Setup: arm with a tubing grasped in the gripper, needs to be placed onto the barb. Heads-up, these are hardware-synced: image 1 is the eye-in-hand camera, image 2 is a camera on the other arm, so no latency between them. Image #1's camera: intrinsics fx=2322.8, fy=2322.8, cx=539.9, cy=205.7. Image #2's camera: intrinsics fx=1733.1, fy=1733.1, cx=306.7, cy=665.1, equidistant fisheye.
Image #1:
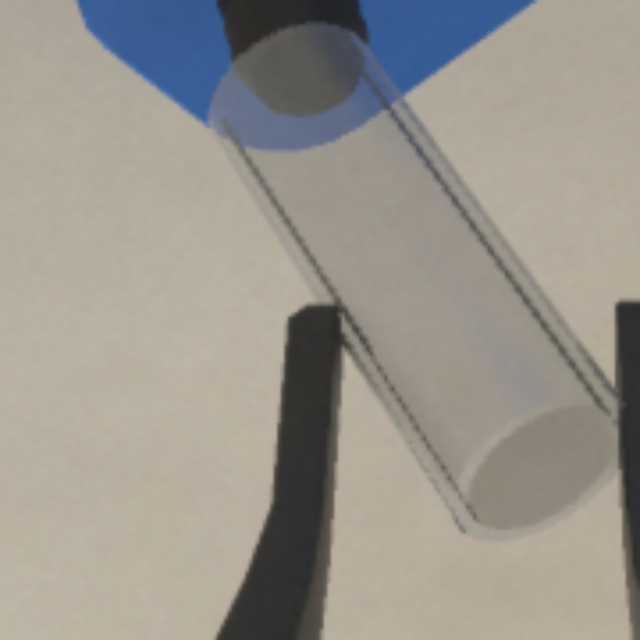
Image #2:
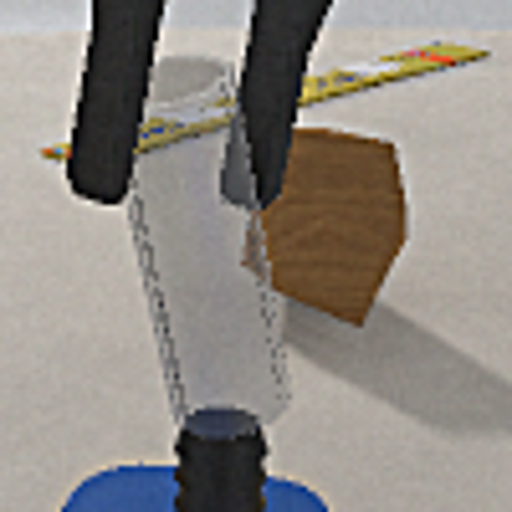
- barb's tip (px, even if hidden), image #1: (307, 74)
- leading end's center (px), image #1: (290, 93)
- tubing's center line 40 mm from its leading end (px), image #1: (534, 454)
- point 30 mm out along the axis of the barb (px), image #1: (384, 355)
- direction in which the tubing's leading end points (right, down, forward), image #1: [-0.48, -0.63, 0.61]
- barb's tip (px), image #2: (221, 422)
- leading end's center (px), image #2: (232, 404)
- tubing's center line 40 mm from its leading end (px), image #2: (169, 91)
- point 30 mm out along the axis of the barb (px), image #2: (227, 174)
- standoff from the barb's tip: 1.8 mm
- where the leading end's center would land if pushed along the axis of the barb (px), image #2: (231, 418)
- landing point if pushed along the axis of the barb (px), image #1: (286, 78)
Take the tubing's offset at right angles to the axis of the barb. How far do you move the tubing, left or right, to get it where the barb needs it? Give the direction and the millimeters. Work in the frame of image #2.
1.2 mm left
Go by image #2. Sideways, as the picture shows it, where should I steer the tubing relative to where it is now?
Further left
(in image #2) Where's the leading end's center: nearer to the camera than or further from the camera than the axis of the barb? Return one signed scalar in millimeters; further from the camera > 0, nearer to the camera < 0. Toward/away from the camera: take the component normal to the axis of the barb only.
1.2
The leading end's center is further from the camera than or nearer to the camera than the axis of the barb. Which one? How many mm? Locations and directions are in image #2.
further, 1.2 mm
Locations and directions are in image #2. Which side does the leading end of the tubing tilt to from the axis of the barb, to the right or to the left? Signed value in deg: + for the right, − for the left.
11
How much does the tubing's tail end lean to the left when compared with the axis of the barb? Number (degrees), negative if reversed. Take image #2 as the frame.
11
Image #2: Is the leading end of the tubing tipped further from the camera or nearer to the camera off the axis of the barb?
further
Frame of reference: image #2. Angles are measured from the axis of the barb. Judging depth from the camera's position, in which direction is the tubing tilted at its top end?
Toward the camera's position
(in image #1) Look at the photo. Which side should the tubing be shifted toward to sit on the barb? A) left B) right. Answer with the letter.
B
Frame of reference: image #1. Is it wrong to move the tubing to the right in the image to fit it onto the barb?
No
